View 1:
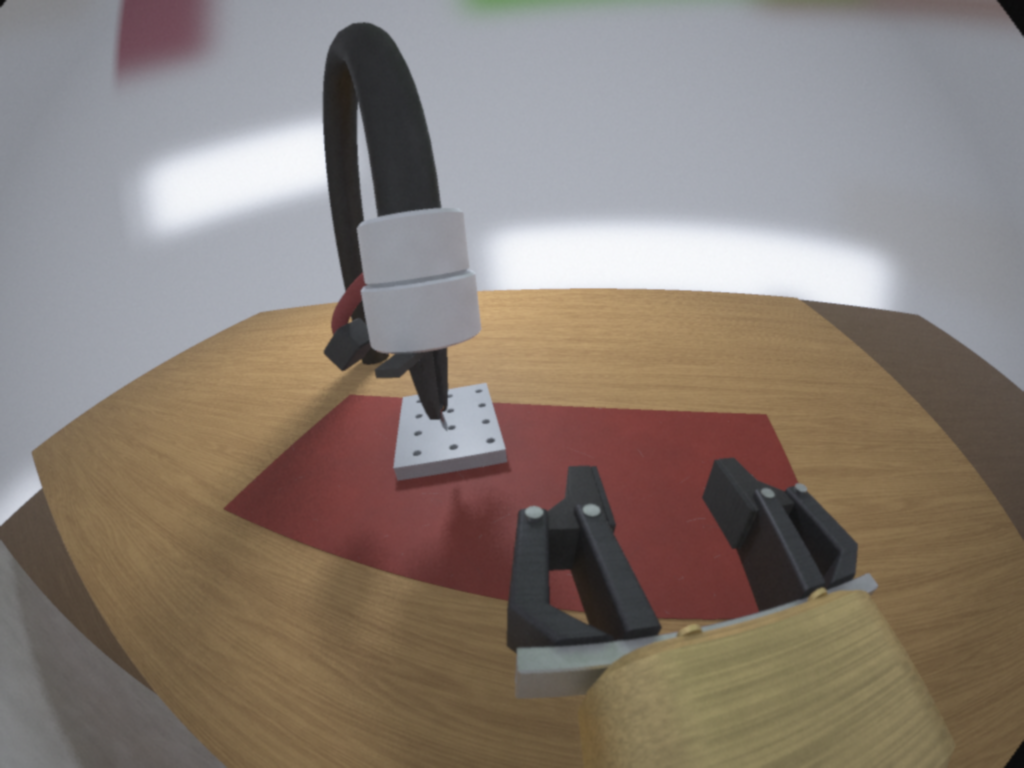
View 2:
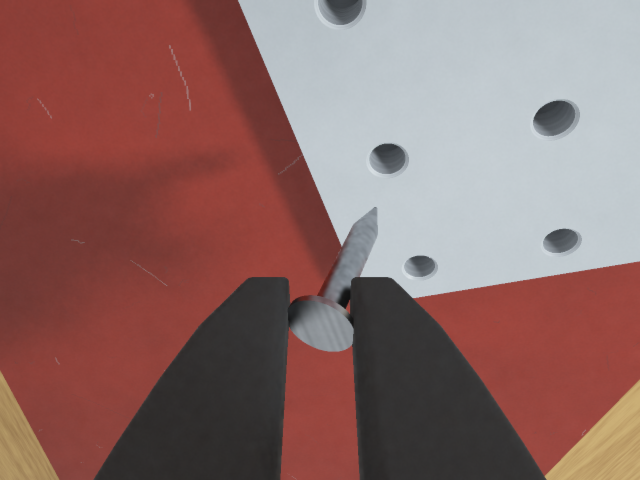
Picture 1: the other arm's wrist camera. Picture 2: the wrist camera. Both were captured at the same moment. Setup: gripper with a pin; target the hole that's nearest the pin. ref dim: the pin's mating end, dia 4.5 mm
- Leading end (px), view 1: [447, 431]
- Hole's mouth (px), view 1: [453, 447]
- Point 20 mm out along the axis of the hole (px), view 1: [449, 427]
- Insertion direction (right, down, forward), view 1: [0.11, 0.89, 0.45]
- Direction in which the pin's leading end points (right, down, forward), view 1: [0.17, 0.73, 0.67]
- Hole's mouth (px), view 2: [387, 160]
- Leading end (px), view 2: [375, 208]
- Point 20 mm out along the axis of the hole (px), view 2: [389, 224]
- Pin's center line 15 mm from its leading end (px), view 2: [349, 264]
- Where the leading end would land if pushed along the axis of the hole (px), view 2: [375, 153]
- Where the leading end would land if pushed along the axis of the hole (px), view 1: [451, 448]
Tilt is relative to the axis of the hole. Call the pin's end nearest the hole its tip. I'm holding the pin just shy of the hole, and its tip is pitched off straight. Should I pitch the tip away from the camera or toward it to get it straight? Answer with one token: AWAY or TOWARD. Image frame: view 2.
TOWARD
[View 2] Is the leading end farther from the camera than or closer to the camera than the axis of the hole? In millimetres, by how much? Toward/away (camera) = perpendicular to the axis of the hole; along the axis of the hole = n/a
1.7 mm closer
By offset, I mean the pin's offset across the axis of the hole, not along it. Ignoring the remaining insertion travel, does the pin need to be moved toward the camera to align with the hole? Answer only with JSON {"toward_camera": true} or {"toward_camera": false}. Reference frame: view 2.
{"toward_camera": false}
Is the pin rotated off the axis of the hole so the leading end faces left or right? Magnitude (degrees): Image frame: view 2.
15.5° right
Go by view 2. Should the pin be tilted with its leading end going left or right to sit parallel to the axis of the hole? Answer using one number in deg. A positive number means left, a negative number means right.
15.5
